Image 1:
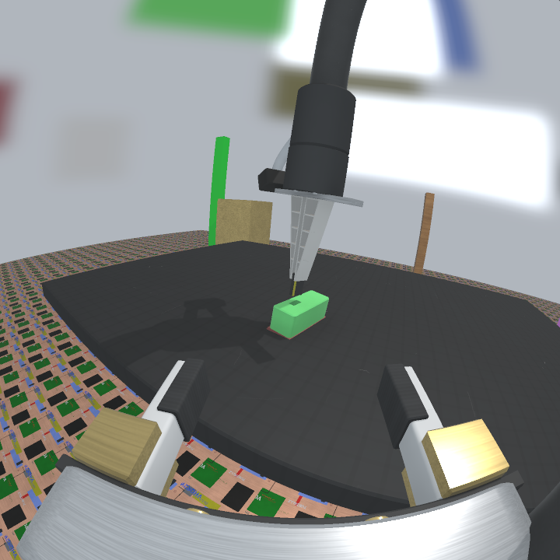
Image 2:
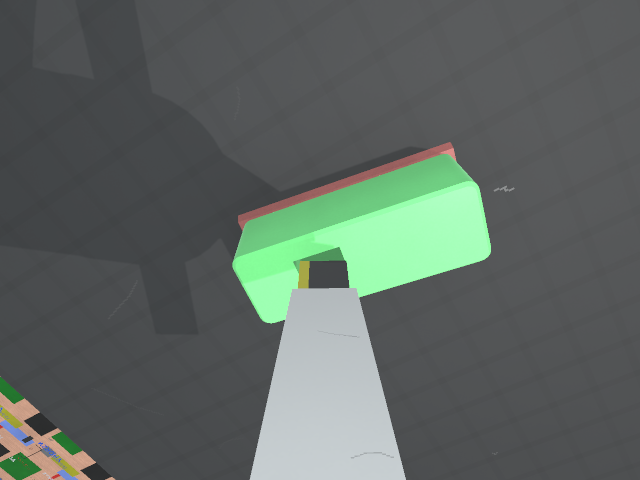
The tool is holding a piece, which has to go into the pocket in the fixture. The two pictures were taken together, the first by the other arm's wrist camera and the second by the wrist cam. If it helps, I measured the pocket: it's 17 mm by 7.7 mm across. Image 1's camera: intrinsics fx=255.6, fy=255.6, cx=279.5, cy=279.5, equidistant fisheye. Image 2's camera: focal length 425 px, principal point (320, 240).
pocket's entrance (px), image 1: (295, 302)
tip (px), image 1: (295, 294)
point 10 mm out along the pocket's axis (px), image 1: (296, 295)
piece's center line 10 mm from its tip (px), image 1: (296, 287)
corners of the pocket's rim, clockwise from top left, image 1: (288, 303), (296, 299), (301, 302), (293, 305)
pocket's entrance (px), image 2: (319, 263)
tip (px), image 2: (323, 267)
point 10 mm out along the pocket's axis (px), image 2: (320, 279)
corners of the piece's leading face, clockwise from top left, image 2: (299, 260), (346, 259), (346, 274), (300, 275)
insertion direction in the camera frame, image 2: [-0.01, -0.48, 0.88]
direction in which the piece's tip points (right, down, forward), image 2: [0.00, -0.45, 0.89]
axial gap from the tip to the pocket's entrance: 9 mm
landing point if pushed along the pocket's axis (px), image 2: (322, 254)
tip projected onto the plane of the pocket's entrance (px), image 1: (294, 301)

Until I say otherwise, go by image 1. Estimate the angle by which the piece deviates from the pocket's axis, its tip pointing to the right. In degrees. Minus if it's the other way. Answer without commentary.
+2

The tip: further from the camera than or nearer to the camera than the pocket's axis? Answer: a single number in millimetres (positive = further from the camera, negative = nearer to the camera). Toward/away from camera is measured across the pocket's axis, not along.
+4

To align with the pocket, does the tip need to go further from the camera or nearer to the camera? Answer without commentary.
nearer

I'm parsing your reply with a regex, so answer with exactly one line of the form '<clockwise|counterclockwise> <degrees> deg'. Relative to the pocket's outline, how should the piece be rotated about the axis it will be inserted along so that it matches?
counterclockwise 19 deg

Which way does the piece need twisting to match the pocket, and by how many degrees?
Counterclockwise, 19°
